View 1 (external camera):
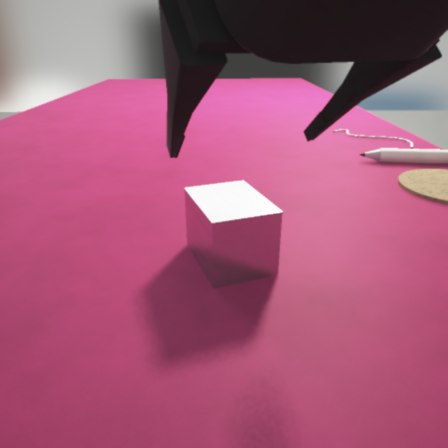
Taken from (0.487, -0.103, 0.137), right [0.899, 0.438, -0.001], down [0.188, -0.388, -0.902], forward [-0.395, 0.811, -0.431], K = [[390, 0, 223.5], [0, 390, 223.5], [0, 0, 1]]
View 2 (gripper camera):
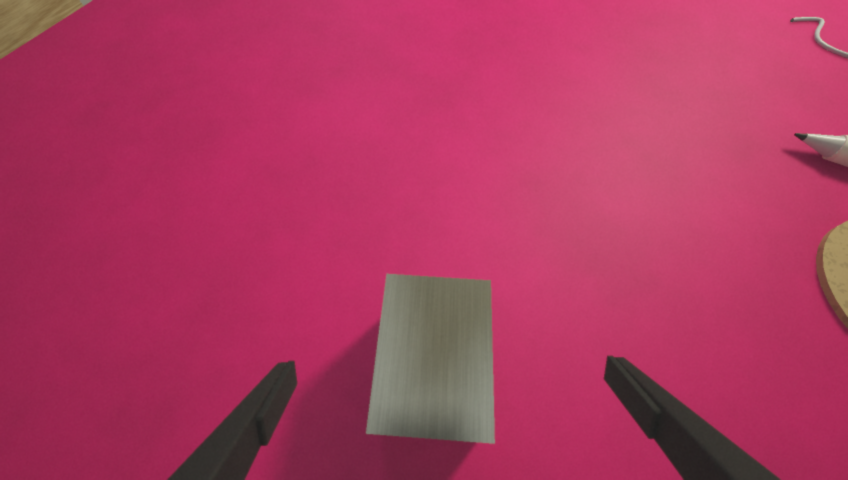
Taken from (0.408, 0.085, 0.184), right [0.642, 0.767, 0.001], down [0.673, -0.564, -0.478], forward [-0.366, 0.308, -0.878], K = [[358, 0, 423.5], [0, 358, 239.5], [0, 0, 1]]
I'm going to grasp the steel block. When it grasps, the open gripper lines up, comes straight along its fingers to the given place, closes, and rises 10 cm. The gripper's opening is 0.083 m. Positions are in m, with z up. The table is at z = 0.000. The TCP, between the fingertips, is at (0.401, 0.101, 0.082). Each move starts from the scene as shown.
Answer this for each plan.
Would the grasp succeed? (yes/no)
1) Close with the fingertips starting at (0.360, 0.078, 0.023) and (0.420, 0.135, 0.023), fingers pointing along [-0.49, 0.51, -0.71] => yes
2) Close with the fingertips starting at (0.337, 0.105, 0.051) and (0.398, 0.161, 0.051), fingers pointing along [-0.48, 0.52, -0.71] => no
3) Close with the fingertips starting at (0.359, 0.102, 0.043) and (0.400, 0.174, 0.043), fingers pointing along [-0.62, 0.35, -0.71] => no
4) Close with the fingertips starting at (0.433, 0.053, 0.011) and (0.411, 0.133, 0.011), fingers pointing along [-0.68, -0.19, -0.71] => no
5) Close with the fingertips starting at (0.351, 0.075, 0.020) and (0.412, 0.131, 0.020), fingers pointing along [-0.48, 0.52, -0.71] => yes
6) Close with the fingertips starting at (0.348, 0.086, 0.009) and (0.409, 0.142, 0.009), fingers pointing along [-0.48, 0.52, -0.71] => yes
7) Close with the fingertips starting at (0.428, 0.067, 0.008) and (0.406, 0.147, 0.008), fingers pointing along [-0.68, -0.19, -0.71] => no
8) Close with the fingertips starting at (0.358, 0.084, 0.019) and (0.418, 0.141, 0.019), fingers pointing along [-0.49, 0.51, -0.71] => yes
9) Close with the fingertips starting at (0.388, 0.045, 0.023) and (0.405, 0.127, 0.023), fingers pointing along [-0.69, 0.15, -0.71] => no
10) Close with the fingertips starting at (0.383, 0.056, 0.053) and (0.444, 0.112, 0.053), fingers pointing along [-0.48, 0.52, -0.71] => no
